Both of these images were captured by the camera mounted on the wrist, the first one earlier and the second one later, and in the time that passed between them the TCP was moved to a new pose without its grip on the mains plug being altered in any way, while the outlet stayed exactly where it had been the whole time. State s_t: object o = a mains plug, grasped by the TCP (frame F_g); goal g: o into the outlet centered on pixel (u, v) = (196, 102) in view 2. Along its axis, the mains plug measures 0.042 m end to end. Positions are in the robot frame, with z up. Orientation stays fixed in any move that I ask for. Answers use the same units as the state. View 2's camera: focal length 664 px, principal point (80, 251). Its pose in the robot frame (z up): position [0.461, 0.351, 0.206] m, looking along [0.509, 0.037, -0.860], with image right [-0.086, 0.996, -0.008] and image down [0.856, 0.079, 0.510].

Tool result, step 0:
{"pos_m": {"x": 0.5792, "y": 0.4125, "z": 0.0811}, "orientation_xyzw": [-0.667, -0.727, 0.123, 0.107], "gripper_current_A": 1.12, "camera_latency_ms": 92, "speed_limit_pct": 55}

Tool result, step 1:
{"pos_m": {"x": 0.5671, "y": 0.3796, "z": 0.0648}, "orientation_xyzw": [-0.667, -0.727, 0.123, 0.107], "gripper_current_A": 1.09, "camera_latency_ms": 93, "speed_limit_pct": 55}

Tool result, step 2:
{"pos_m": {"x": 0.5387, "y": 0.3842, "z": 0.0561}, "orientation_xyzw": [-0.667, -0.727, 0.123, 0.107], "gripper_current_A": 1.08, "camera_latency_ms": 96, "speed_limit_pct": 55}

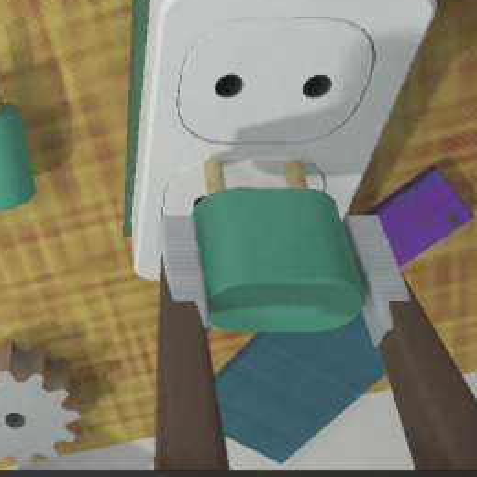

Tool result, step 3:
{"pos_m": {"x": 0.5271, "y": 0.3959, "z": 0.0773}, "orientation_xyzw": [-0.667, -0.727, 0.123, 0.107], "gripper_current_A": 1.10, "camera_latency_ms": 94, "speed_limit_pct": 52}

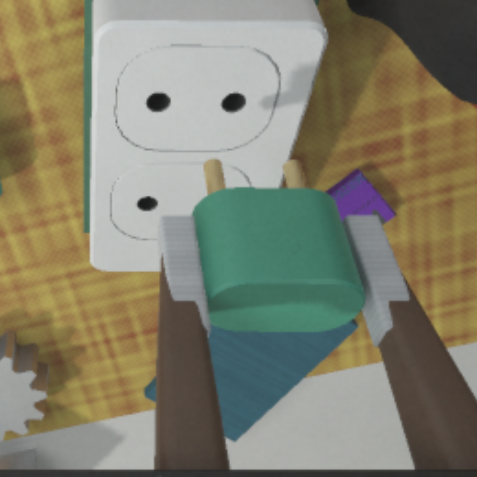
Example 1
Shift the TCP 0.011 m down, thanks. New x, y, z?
{"x": 0.5271, "y": 0.3959, "z": 0.0663}
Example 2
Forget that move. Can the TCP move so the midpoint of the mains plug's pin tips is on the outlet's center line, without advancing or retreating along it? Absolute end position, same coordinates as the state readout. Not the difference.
{"x": 0.5238, "y": 0.3834, "z": 0.0788}
